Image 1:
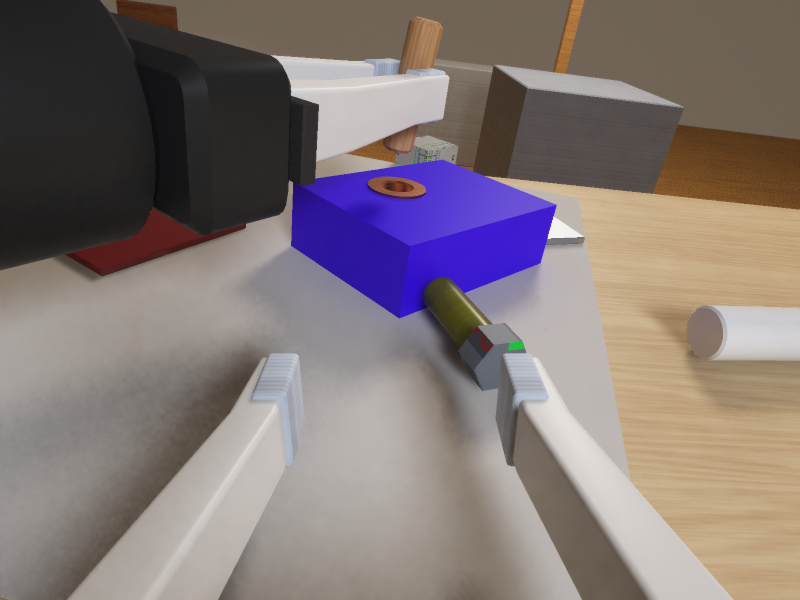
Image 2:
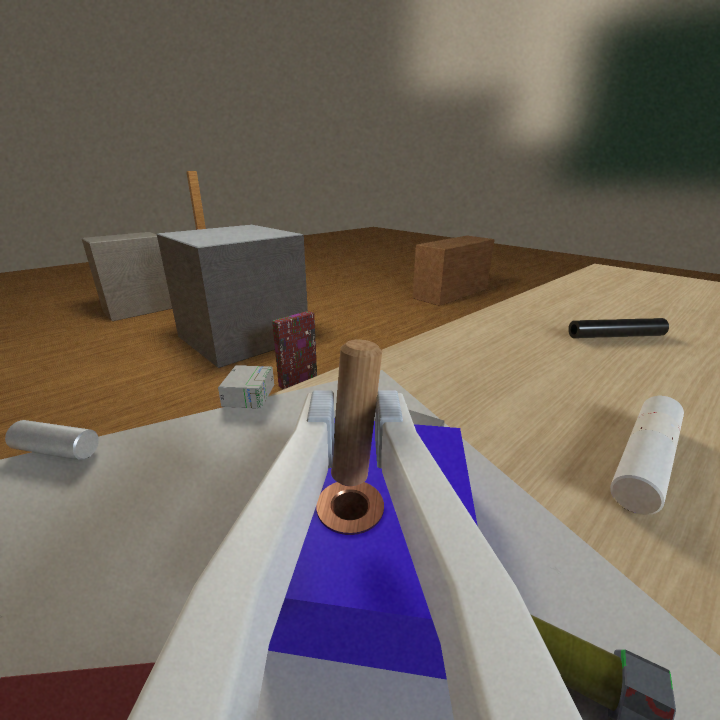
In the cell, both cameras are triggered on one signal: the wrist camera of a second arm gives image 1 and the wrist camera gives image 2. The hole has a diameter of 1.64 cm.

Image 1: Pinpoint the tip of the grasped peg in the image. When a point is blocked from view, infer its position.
[396, 149]
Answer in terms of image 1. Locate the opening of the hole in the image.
[397, 186]
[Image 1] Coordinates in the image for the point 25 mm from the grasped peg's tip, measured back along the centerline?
[408, 99]
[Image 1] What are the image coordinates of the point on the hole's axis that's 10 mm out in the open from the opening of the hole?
[399, 167]
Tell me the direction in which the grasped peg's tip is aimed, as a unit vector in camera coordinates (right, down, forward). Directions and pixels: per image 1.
[-0.23, 0.85, 0.48]
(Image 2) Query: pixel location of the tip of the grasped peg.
[349, 476]
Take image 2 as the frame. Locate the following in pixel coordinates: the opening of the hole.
[350, 504]
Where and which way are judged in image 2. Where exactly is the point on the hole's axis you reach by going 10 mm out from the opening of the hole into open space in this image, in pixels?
[350, 487]
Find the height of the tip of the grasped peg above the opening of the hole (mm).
20
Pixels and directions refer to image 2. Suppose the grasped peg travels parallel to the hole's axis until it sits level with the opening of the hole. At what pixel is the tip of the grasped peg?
[349, 510]
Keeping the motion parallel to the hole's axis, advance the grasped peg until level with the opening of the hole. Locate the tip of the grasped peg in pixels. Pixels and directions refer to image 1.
[392, 187]
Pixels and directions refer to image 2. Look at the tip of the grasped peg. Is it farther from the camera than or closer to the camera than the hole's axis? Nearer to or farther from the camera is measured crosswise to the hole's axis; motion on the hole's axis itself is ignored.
closer
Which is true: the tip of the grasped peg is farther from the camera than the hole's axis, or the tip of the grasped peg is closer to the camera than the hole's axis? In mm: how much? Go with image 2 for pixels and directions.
4 mm closer
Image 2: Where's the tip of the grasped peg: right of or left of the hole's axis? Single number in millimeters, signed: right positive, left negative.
0
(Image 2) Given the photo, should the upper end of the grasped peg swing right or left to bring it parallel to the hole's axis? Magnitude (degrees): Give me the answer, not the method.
4.9° left
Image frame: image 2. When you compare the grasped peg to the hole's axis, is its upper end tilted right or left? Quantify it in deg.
4.9° right
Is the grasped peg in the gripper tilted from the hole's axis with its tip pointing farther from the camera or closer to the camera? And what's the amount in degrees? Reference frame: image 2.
4.1° closer
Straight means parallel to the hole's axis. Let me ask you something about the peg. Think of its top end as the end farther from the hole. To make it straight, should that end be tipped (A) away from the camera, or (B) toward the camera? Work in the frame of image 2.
B
